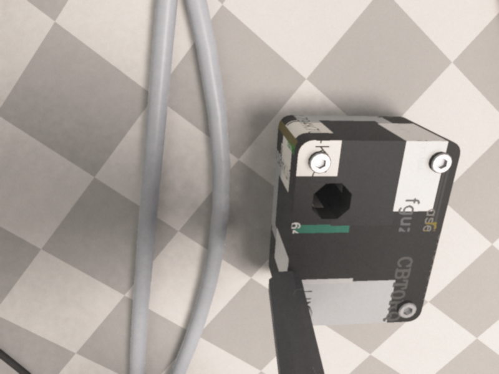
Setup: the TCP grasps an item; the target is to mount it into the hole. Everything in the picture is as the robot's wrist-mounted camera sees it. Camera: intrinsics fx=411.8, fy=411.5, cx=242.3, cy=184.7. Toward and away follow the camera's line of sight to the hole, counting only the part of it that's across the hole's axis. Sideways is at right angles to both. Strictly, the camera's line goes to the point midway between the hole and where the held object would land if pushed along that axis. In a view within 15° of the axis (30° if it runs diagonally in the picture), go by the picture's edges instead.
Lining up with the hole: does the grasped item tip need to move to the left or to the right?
right
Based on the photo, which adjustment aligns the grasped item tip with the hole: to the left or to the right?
right
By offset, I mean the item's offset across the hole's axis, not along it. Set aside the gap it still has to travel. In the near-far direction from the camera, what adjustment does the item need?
Move it nearer the camera.
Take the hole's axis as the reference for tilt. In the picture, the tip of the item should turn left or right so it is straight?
left
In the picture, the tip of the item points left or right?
right
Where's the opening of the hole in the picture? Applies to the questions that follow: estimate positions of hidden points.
(331, 201)
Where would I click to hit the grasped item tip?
(284, 284)
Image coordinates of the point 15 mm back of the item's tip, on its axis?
(291, 322)
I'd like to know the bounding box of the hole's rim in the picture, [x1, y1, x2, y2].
[312, 183, 351, 219]
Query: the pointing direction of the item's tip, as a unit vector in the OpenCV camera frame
[-0.02, -0.39, 0.92]
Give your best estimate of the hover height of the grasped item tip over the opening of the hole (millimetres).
3.1
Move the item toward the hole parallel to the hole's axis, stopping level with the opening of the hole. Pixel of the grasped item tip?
(282, 278)
